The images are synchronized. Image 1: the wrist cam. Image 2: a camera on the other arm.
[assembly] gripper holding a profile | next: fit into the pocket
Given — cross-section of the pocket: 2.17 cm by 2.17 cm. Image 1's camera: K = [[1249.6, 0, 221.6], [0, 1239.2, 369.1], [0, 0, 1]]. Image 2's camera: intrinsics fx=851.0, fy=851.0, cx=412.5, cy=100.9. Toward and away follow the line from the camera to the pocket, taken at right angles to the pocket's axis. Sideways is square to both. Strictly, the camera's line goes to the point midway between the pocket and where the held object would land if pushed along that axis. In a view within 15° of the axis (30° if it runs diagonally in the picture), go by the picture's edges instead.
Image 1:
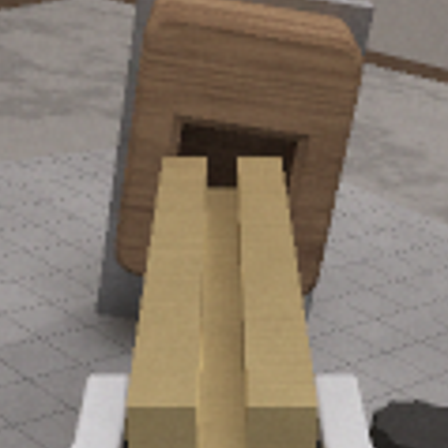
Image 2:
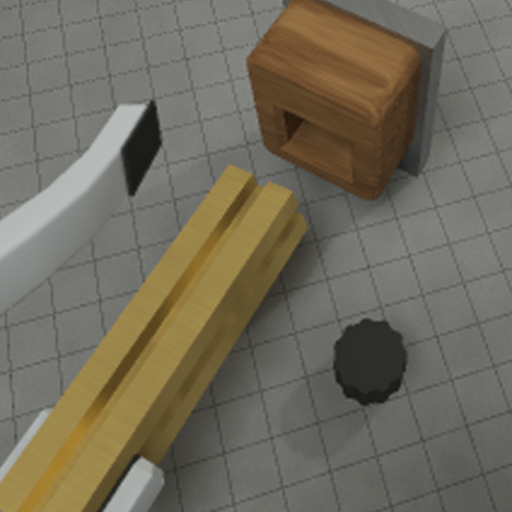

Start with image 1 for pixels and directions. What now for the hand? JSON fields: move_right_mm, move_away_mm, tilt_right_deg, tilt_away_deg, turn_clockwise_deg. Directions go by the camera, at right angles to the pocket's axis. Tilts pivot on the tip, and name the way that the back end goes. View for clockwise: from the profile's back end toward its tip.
{"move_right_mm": 1.6, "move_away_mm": 2.4, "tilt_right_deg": 0, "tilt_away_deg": 0, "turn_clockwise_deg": 9}
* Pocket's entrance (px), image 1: (230, 190)
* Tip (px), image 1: (222, 213)
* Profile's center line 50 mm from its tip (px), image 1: (222, 331)
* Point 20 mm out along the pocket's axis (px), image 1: (231, 225)
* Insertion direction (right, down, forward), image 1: [0.00, -0.44, 0.90]
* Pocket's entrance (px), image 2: (314, 145)
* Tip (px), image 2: (269, 196)
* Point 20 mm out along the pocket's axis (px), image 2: (276, 202)
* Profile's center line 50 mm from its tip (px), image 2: (157, 362)
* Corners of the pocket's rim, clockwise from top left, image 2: (278, 109), (347, 143), (348, 179), (284, 147)
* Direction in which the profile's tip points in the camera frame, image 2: [0.46, -0.74, 0.49]
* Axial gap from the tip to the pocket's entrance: 2.02 cm
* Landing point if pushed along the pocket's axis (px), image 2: (308, 139)
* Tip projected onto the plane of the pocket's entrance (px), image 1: (222, 178)
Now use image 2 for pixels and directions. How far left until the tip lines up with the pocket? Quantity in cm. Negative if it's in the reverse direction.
-0.25
